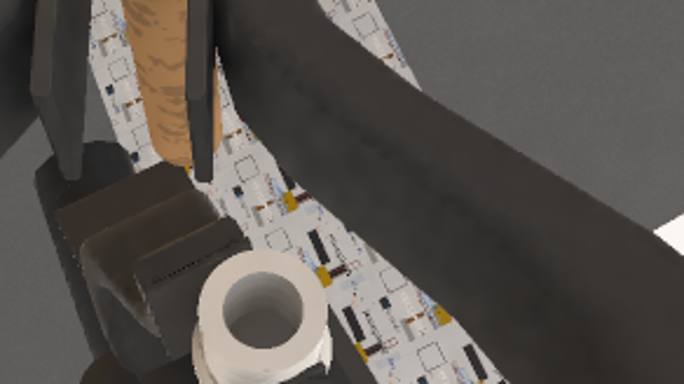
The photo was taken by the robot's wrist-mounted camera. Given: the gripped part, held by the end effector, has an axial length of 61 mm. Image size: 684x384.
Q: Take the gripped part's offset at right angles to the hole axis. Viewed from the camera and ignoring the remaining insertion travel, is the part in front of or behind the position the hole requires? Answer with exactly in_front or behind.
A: behind
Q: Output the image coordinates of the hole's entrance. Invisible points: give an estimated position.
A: (263, 310)
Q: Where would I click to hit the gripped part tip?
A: (186, 136)
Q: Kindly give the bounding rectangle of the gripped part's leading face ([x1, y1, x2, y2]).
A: [160, 112, 212, 160]
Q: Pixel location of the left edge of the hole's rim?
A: (222, 312)
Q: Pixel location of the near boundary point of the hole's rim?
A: (265, 349)
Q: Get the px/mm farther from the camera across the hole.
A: 9.4
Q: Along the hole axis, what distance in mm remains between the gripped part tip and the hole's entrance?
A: Can't tell exactly when looking along the axis: probably 12 to 27 mm. A look from the side would settle it.
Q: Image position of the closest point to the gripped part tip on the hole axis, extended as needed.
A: (264, 267)
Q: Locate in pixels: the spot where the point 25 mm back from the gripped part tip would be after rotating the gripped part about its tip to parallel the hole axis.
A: (172, 19)
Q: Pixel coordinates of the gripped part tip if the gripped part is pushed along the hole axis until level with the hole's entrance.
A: (194, 193)
